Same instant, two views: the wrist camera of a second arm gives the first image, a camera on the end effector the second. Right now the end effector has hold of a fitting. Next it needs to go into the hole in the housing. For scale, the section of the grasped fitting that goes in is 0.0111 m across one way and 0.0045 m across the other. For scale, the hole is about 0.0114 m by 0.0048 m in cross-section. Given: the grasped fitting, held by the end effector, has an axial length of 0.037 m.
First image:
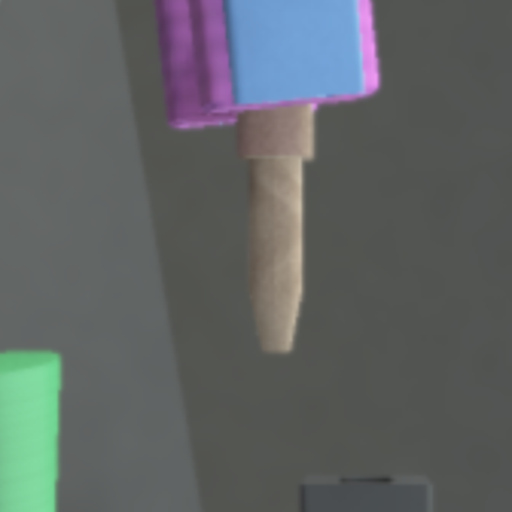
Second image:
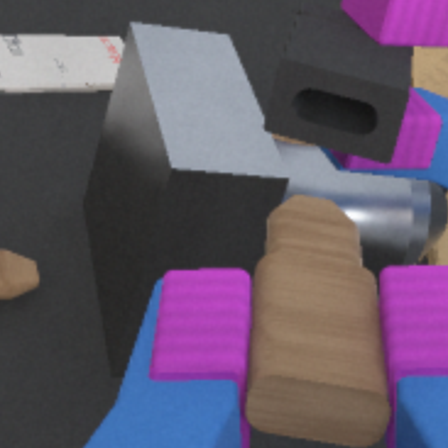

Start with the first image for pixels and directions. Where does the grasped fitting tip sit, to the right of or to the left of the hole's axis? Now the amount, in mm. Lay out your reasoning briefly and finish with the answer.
Tip at (276, 348), hole at (365, 479)
Gap along the axis ≈ 11.3 mm
Pushed straight in, it lands at (275, 479)
Its miss has a component of 90.0 px to the left
Scale that way ≈ 11.52 px/mm
Offset = 90.0 / 11.52 = 7.8 mm
So: Left, 7.8 mm

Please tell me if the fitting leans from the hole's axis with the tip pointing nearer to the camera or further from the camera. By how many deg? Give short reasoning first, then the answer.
If it were straight, the fitting would be seen about 92° from end-on
It's seen about 85° from end-on
Its tail end leans 92 - 85 = 7° nearer to the camera, so its tip points further from the camera
So: Further, 7°

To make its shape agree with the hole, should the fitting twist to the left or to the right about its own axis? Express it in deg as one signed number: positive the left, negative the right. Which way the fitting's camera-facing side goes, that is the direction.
1

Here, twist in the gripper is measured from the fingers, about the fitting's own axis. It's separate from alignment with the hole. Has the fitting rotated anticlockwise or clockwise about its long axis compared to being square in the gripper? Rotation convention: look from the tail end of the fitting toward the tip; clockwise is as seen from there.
Clockwise
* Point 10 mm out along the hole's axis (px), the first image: (365, 363)
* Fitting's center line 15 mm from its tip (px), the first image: (275, 178)
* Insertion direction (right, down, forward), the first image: [0.00, 0.99, -0.15]
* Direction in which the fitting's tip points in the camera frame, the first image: [0.01, 1.00, -0.01]
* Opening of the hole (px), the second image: (335, 111)
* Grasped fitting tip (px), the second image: (312, 205)
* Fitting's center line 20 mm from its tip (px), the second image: (315, 302)
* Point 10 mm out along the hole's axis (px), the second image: (327, 145)
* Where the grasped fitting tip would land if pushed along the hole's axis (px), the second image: (322, 164)
